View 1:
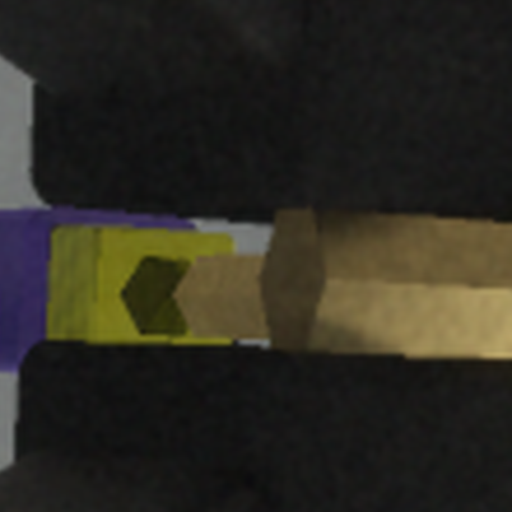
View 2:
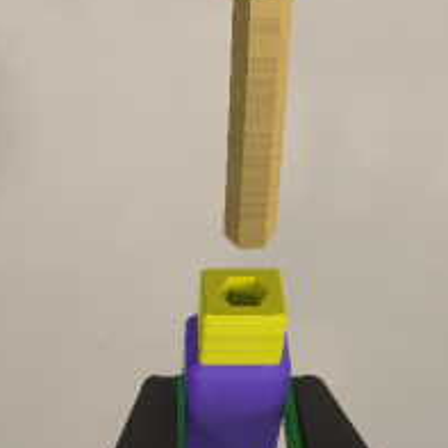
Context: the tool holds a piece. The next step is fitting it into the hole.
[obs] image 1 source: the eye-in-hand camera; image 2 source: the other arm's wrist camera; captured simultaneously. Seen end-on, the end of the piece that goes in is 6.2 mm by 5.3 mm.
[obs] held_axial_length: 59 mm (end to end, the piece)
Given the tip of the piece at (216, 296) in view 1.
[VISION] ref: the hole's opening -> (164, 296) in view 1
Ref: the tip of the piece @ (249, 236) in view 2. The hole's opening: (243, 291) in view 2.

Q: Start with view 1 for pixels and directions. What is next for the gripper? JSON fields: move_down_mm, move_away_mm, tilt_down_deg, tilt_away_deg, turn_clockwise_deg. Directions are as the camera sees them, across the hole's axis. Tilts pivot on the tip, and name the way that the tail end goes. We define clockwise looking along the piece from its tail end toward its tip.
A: {"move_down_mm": 0.1, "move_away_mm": 0.0, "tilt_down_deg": 0, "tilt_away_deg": 2, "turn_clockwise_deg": 0}
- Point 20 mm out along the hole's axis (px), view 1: (291, 300)
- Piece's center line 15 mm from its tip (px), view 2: (256, 128)
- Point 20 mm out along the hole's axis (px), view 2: (257, 157)
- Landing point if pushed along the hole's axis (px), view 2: (243, 291)
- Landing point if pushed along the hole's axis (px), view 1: (164, 295)
